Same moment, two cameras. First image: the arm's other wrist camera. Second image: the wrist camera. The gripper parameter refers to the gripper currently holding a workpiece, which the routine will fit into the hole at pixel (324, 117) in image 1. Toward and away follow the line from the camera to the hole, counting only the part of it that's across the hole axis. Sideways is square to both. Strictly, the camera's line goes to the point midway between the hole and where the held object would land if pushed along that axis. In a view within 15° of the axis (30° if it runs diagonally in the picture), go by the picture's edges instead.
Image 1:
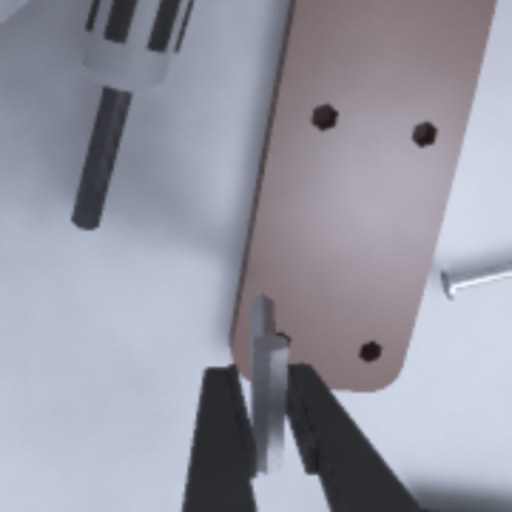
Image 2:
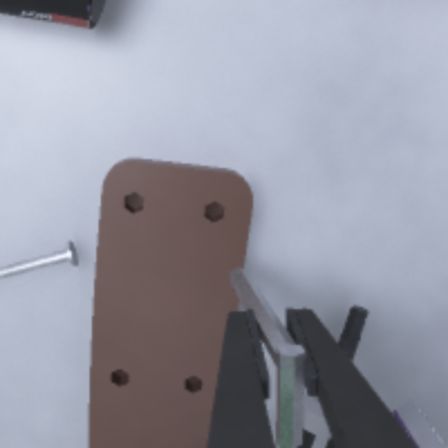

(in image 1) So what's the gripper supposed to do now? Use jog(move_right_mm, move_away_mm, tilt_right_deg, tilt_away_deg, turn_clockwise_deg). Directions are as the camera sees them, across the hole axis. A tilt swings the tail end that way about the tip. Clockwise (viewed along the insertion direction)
jog(30.9, -30.2, 5, 3, 8)
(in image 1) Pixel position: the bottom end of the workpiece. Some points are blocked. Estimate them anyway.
(261, 305)
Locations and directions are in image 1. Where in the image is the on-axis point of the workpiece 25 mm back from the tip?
(263, 358)
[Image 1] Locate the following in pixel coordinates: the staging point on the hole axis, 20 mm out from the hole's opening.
(343, 138)
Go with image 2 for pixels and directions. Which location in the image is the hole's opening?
(193, 384)
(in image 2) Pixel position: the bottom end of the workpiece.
(238, 276)
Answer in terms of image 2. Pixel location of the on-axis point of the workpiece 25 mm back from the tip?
(257, 307)
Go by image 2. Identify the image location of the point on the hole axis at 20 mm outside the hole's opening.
(195, 415)
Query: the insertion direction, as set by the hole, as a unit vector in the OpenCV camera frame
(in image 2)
[-0.17, -0.29, 0.94]
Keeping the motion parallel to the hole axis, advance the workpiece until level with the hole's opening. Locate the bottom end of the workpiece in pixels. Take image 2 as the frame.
(235, 264)
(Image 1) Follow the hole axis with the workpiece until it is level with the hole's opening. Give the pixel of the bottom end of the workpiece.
(256, 283)
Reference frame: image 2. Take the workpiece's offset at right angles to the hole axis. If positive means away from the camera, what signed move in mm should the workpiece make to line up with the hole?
+39.2 mm
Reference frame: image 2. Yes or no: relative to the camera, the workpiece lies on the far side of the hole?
No
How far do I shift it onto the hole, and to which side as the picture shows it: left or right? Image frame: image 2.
18.3 mm to the left
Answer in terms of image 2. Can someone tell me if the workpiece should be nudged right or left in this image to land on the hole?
It should be nudged left.
